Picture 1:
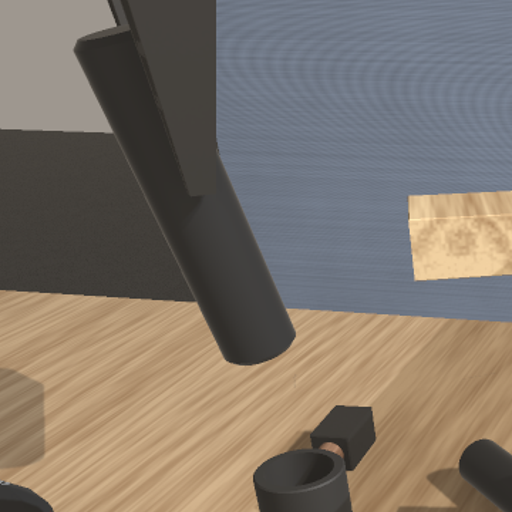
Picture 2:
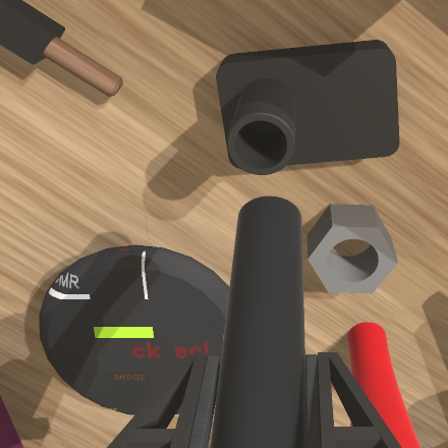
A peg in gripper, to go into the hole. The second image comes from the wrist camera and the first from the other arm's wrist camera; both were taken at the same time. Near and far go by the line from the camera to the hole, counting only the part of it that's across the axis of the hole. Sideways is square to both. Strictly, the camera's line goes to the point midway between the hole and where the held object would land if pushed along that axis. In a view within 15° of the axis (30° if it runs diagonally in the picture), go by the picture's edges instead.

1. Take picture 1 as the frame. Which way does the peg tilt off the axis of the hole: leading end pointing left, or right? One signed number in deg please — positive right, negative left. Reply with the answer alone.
+12
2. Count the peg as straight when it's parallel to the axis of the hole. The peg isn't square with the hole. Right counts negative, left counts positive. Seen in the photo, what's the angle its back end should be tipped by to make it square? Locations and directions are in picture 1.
-12°
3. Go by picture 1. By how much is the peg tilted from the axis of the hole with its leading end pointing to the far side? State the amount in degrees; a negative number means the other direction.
+2
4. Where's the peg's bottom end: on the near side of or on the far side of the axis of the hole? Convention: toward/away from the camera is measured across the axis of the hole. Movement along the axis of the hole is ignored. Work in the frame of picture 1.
near side
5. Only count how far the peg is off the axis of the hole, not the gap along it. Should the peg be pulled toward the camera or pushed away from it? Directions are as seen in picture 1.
pushed
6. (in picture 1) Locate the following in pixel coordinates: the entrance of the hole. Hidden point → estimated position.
(299, 468)
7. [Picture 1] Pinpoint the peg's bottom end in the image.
(262, 349)
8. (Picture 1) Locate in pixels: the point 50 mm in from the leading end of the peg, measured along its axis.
(159, 126)
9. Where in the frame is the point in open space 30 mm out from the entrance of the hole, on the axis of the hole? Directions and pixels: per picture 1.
(278, 355)
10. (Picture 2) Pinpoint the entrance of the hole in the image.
(260, 145)
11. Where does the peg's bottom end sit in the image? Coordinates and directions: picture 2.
(270, 215)
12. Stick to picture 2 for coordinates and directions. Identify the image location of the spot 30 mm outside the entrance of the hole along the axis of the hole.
(252, 195)
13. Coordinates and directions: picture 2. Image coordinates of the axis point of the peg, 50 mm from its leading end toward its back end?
(259, 434)
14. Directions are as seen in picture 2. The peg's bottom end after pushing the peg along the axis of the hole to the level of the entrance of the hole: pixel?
(275, 155)
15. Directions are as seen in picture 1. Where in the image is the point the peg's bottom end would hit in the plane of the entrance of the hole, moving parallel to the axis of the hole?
(287, 481)
